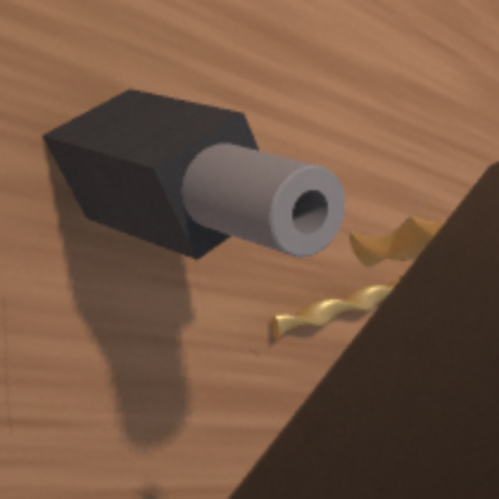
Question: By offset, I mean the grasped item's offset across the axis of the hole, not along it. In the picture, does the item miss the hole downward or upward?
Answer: It misses downward in the picture.

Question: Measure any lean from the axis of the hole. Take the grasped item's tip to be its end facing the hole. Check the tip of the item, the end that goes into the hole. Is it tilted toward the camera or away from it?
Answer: Away from it

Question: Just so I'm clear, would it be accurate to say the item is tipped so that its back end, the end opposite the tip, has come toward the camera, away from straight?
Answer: Yes

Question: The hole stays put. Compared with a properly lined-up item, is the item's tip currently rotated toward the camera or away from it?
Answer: The tip is rotated 15° away from the camera.

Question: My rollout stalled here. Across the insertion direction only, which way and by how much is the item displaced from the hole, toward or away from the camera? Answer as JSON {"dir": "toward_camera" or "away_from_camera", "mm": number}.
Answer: {"dir": "toward_camera", "mm": 2.9}

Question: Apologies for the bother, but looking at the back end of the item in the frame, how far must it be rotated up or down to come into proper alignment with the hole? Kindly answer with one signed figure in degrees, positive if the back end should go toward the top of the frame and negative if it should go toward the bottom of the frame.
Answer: -16°
